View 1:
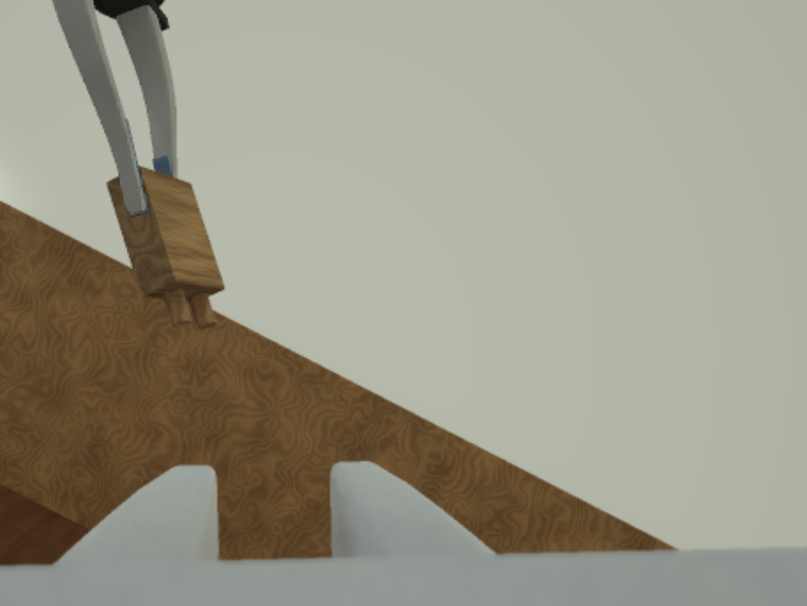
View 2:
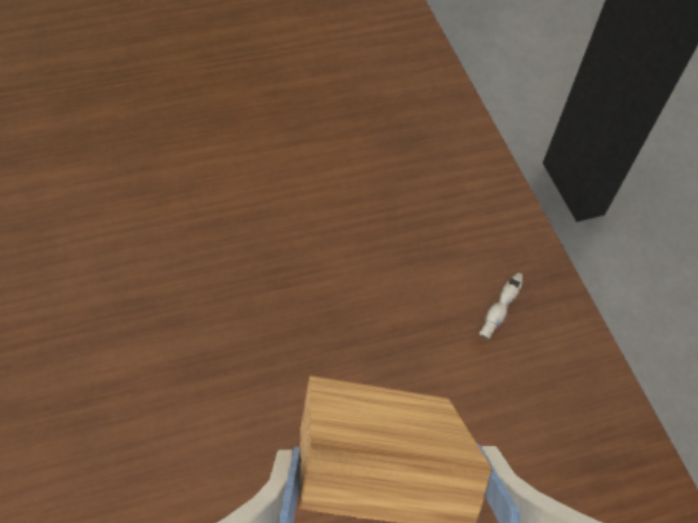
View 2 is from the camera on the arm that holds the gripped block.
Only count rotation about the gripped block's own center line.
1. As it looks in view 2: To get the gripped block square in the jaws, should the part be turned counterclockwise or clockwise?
counterclockwise

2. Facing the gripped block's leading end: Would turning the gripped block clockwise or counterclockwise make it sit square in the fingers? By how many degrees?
clockwise, 12°

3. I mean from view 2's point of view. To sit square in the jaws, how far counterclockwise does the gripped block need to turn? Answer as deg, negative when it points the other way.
12
